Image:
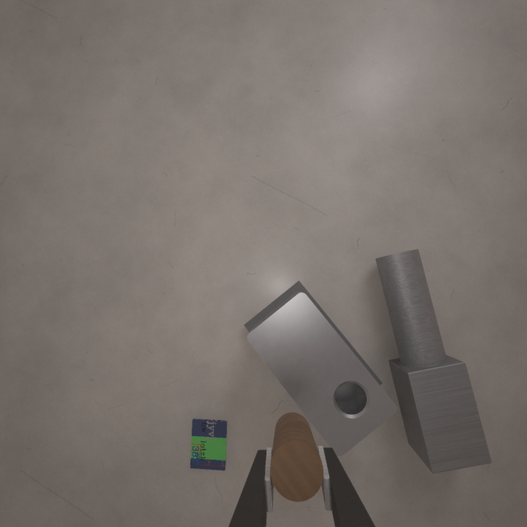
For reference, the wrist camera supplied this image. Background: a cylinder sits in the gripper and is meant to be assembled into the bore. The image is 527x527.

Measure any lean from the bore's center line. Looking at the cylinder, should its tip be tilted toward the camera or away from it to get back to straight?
toward

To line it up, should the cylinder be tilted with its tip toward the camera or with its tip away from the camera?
Tilt it 11° with its tip toward the camera.
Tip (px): (292, 431)
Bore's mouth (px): (351, 399)
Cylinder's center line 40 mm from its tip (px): (295, 463)
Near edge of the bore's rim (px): (346, 384)
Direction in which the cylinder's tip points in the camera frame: [0.07, 0.28, 0.96]
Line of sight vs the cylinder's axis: 12°
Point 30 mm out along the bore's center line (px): (367, 425)
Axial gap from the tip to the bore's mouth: 25.5 mm
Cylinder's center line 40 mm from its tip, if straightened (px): (297, 493)
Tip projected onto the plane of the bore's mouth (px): (291, 408)
